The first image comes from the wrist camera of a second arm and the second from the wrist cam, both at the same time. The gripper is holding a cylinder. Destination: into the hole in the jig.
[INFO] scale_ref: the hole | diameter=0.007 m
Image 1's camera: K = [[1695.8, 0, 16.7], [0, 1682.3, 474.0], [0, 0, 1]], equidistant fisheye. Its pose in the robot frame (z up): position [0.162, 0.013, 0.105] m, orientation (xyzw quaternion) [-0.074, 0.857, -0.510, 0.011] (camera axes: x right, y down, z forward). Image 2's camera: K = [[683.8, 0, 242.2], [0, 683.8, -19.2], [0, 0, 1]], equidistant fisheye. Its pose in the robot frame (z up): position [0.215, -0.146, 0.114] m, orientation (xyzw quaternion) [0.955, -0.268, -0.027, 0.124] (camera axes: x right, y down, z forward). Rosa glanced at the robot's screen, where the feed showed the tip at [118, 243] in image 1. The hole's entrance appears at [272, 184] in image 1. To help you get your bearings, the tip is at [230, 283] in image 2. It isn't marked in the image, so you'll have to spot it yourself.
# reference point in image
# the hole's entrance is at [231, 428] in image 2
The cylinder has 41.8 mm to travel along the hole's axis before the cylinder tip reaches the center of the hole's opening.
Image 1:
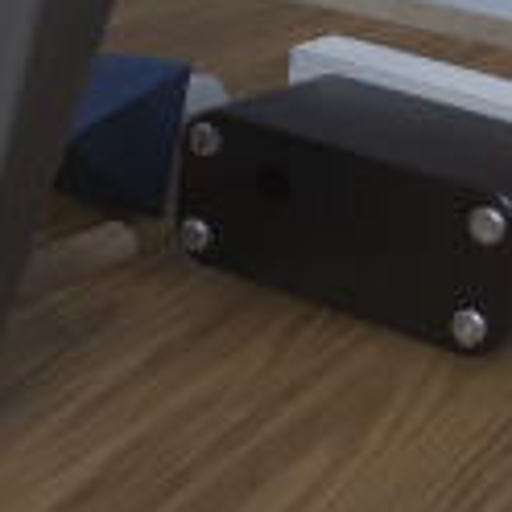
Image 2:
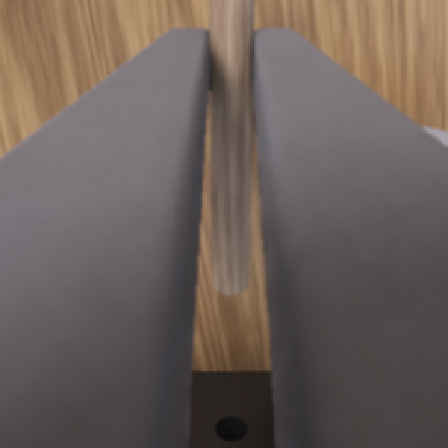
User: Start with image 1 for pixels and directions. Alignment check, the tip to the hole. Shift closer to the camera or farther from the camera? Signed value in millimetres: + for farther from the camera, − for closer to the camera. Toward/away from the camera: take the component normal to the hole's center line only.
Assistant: 0

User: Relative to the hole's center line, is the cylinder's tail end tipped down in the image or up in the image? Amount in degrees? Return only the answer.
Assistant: 0°

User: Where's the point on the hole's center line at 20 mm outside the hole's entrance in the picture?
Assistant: [203, 211]

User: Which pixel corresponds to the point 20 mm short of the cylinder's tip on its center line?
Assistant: [28, 278]

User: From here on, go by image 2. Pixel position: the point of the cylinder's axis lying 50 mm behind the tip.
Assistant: [231, 3]

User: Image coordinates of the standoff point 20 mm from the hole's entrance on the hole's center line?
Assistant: [231, 366]

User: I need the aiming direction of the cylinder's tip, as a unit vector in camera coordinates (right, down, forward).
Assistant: [-0.01, 0.97, 0.25]

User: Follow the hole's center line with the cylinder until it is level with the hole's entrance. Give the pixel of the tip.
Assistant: [231, 429]

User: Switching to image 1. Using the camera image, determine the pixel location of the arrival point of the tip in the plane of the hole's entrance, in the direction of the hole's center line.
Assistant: [272, 183]

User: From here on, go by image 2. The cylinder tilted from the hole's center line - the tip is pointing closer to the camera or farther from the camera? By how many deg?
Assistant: 0°

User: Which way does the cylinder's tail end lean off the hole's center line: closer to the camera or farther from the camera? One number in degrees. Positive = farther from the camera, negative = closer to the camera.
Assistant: 0
